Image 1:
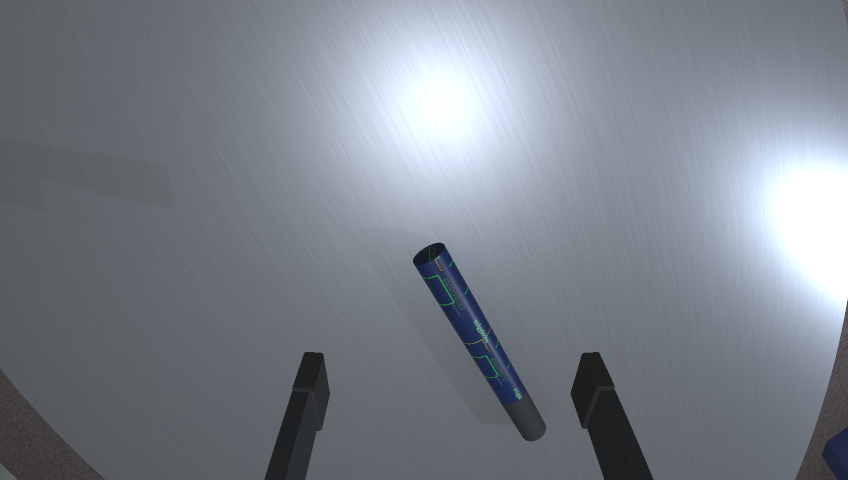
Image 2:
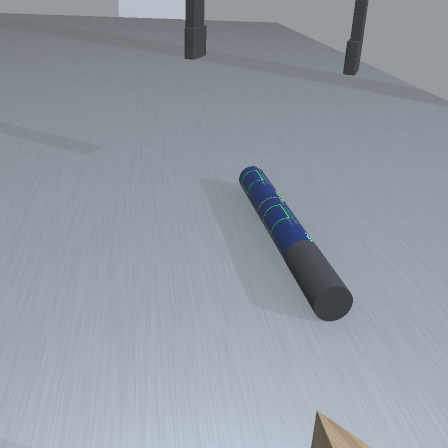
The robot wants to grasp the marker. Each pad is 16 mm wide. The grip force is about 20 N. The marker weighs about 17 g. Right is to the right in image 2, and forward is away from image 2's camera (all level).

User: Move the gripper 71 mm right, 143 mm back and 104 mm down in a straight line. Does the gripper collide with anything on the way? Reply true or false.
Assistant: true
